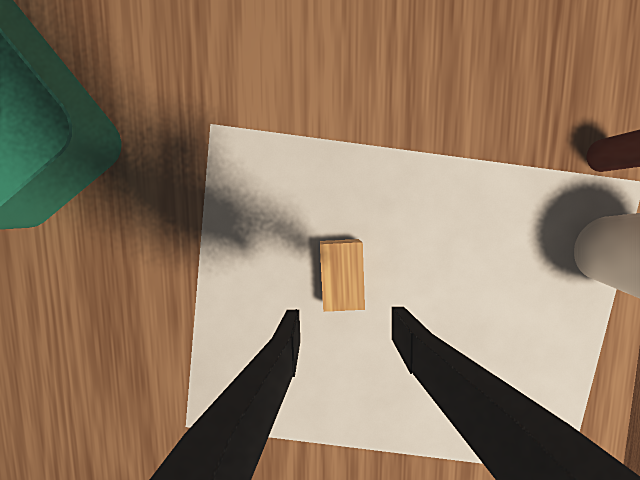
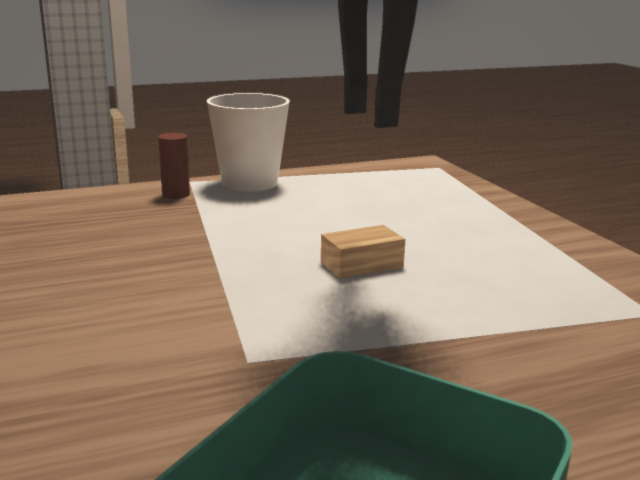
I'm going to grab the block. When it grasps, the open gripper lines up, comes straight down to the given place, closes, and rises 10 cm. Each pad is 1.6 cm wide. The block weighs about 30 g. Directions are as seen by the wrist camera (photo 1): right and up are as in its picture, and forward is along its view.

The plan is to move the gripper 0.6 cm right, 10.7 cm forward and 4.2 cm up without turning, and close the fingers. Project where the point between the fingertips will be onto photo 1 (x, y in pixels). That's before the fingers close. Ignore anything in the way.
(341, 238)

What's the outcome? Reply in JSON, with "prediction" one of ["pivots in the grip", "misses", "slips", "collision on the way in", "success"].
{"prediction": "success"}
